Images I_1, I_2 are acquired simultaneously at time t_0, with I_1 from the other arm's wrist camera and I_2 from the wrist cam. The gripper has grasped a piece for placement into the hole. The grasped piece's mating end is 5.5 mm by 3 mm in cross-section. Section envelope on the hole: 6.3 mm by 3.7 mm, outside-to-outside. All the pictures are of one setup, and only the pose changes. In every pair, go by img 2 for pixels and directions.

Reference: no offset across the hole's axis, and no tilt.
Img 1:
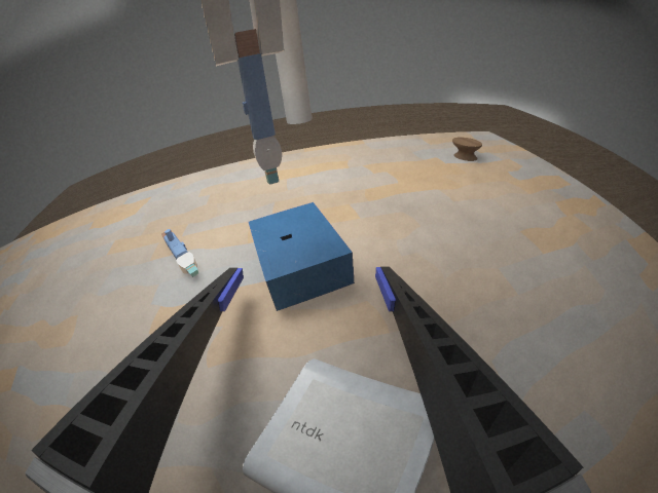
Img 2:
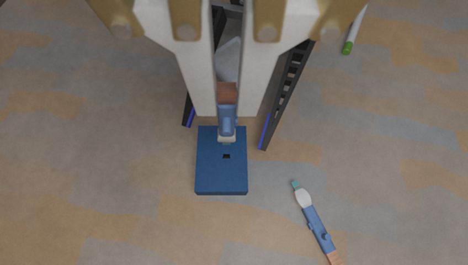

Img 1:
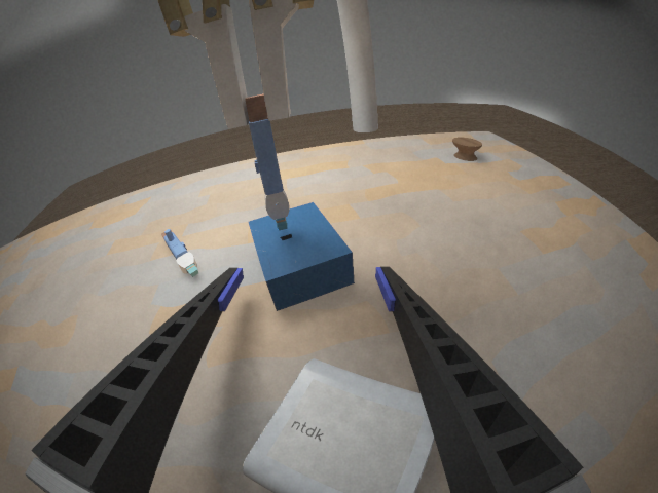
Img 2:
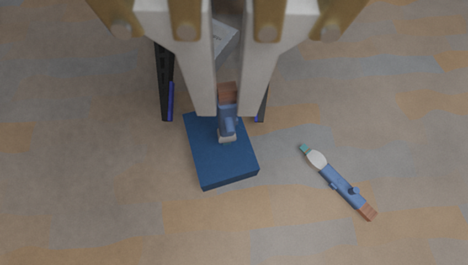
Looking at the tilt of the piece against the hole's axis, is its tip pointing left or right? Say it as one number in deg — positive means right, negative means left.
0
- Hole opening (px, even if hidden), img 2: [224, 138]
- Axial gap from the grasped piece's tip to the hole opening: 2.9 mm

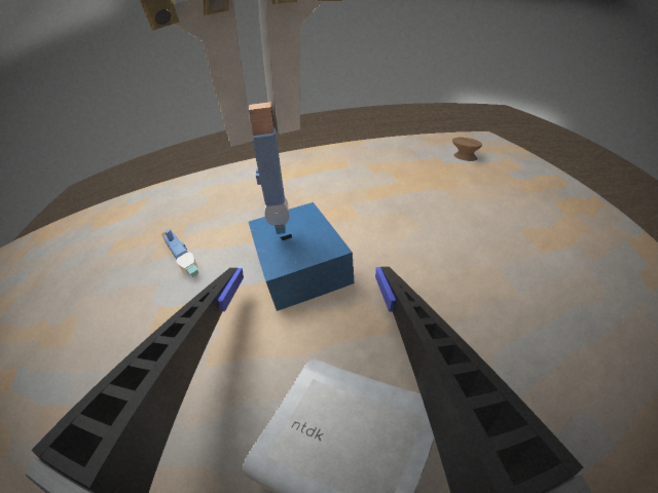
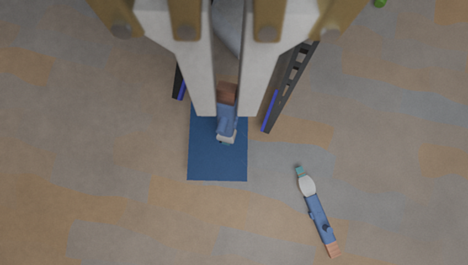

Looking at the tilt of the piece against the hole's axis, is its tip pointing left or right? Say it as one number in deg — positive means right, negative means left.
0
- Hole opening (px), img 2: [223, 140]
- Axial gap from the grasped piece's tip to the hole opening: 2.9 mm

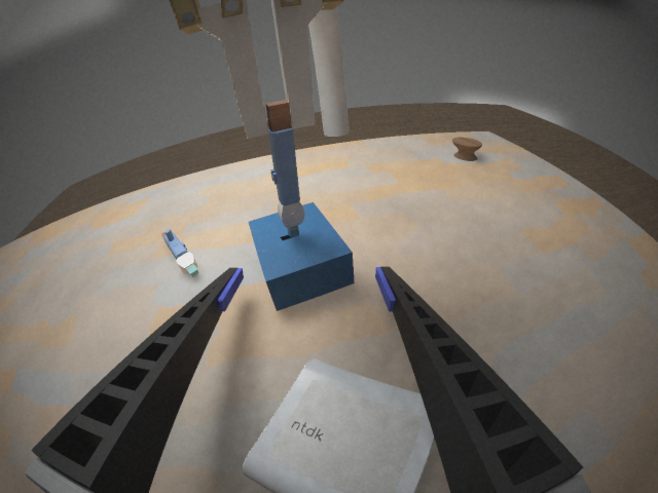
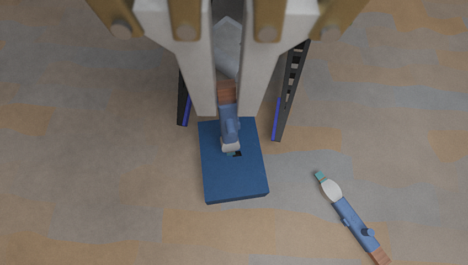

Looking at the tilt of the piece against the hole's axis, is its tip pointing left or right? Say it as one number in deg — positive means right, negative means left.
4
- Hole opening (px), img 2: [236, 153]
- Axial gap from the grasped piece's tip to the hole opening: 0.4 mm

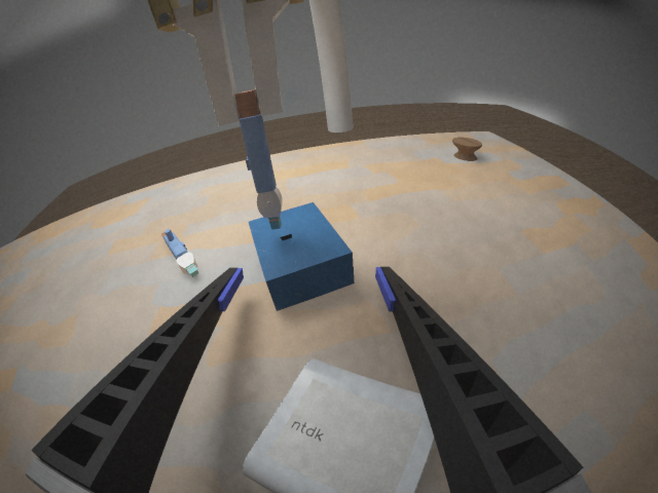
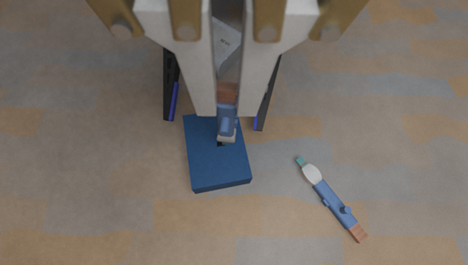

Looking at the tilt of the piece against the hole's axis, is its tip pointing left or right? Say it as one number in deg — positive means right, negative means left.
0
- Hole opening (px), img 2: [220, 143]
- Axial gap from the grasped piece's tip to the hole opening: 5.9 mm

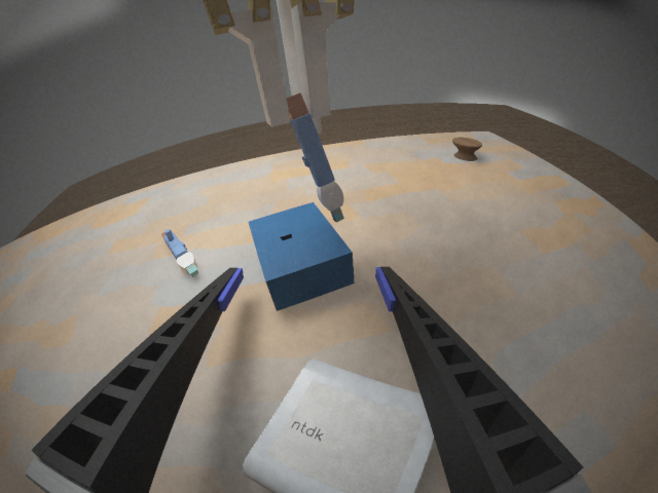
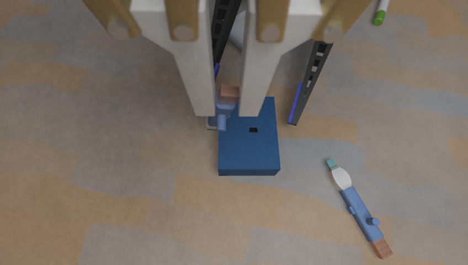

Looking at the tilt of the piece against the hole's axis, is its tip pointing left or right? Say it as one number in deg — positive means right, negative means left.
-11
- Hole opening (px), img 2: [253, 129]
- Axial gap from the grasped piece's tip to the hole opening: 1.1 mm
